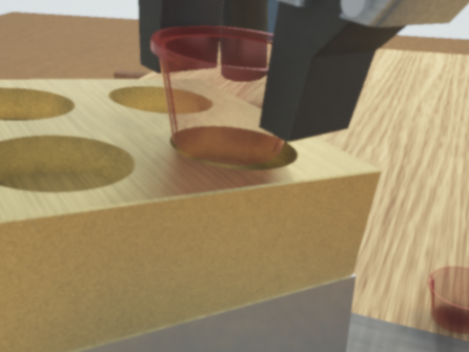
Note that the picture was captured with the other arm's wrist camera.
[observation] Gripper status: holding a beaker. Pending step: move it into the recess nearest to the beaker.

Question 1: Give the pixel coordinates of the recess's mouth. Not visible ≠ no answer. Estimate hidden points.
(234, 145)
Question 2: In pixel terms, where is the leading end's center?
(226, 141)
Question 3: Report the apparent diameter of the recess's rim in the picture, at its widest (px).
129
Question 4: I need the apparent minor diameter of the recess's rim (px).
41
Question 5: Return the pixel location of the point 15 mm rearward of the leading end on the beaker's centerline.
(233, 82)
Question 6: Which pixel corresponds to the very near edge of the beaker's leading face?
(223, 164)
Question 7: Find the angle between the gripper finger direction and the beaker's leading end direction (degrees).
0
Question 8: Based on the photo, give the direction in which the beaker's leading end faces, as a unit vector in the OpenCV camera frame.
[-0.11, 0.83, 0.55]
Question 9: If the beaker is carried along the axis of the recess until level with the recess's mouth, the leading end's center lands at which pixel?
(226, 145)
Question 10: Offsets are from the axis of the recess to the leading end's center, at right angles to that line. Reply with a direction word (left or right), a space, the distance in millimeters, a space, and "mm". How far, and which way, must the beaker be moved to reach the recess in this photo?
right 2 mm
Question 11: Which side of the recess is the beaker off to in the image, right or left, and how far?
Left, 2 mm
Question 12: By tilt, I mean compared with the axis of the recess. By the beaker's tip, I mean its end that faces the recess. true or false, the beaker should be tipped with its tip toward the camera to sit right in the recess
true
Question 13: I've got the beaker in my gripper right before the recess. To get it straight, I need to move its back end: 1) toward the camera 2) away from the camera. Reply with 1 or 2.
2
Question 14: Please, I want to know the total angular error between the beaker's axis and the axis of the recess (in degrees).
4
